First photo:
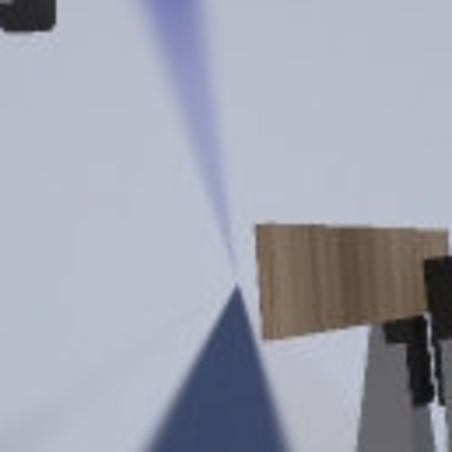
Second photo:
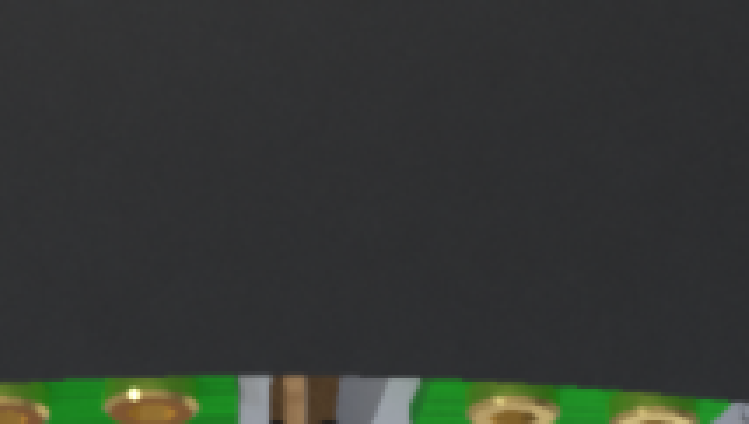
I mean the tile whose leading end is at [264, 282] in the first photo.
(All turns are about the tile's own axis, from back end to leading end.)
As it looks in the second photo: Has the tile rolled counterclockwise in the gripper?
yes

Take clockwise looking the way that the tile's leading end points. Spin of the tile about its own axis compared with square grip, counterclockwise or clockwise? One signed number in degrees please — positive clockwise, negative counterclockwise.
-3
